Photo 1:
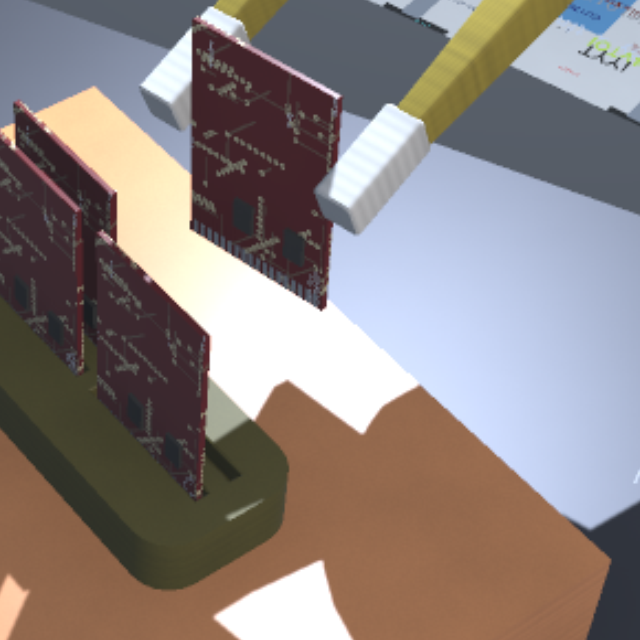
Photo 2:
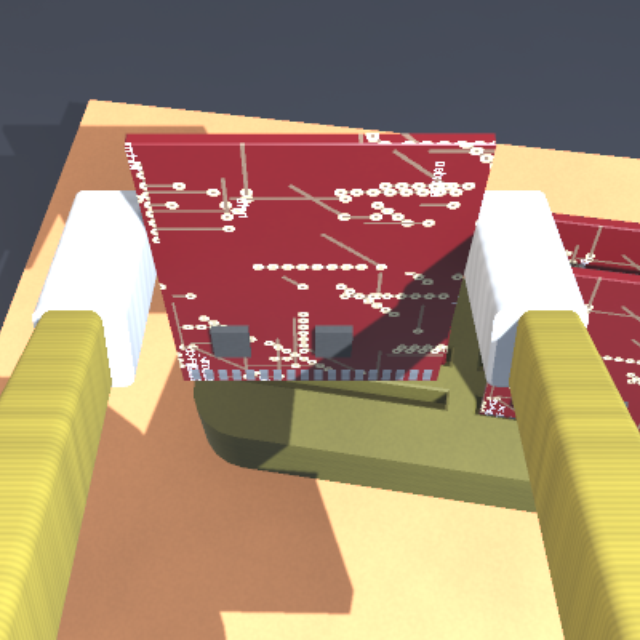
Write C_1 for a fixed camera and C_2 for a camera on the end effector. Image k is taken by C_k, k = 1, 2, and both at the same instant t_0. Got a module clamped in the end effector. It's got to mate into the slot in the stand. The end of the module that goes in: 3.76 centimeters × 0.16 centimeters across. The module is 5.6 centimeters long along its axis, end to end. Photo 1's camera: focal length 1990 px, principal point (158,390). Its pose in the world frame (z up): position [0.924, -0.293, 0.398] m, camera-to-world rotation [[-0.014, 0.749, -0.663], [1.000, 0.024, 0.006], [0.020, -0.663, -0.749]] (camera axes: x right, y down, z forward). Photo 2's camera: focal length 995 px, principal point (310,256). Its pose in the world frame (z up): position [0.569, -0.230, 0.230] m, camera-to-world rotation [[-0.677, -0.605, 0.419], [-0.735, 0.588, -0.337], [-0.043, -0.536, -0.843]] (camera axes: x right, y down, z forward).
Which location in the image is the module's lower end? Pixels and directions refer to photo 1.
(256,268)
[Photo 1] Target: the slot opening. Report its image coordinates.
(181,422)
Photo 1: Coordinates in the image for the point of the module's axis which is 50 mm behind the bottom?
(264,82)
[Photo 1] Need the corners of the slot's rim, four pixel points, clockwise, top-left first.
(123,372), (136,365), (241,473), (228,480)
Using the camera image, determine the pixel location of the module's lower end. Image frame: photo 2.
(310,376)
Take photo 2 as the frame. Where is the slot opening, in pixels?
(343,385)
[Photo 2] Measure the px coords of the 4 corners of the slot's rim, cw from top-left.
(244,362), (447,391), (445,408), (240,379)
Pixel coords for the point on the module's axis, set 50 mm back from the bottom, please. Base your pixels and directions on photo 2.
(310,175)
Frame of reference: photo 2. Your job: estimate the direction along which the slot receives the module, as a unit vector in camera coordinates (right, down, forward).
[0.04, 0.54, 0.84]
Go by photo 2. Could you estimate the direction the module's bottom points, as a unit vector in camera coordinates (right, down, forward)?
[0.00, 0.53, 0.85]
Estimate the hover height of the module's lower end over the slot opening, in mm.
40.2 mm
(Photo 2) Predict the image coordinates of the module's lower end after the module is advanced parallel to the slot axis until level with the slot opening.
(319,471)
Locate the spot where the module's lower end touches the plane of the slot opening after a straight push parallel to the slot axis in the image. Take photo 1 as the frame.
(246,392)
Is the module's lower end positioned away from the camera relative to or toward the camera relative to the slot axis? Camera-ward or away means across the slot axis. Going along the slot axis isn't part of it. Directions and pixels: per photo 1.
Away
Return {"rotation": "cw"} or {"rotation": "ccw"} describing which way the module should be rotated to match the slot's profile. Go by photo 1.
{"rotation": "cw"}
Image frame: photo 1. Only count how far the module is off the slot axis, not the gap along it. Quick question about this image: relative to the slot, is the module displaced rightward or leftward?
It's displaced rightward.
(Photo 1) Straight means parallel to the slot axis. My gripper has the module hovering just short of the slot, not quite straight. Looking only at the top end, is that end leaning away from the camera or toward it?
Away from the camera.
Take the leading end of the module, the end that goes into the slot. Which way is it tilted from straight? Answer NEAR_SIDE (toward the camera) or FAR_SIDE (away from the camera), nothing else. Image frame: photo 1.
NEAR_SIDE
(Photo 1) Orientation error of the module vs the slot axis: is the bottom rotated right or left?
Right
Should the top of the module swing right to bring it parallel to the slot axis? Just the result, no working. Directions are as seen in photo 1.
Yes
